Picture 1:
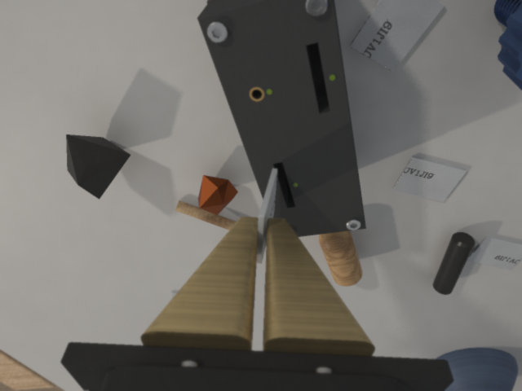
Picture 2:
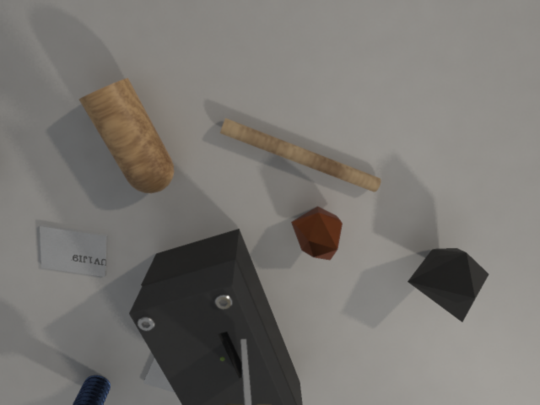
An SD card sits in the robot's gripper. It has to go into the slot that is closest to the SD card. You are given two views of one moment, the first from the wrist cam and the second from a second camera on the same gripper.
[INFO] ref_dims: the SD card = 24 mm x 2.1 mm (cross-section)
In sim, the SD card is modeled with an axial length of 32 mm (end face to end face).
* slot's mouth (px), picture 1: (284, 186)
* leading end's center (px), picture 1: (273, 191)
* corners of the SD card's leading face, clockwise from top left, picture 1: (272, 168), (277, 168), (274, 213), (269, 212)
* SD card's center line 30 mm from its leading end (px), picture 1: (261, 237)
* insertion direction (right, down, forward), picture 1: [0.09, -0.65, 0.75]
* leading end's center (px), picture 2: (244, 359)
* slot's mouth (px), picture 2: (233, 355)
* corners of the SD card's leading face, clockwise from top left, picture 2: (240, 339), (246, 338), (247, 379), (242, 379)
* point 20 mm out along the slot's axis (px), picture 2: (229, 396)
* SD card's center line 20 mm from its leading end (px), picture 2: (247, 404)
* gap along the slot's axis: 3 mm
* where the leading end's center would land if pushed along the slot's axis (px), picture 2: (244, 353)
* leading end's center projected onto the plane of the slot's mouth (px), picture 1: (273, 186)

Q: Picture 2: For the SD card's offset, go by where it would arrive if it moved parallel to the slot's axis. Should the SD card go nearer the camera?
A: No

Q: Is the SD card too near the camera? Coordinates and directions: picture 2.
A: Yes

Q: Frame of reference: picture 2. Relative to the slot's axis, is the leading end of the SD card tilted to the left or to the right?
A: left

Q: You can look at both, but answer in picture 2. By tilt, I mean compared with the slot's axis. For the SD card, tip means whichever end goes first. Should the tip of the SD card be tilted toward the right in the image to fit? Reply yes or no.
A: yes

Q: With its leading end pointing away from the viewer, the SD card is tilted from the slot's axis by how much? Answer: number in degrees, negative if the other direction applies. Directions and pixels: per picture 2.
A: -4

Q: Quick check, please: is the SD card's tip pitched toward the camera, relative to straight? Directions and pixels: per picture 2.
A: Yes

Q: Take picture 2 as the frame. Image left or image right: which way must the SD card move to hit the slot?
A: Image left

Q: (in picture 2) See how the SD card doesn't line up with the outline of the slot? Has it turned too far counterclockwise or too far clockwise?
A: clockwise

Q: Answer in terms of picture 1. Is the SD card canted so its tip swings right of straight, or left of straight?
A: Right

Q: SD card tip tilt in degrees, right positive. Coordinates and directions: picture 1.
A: 5
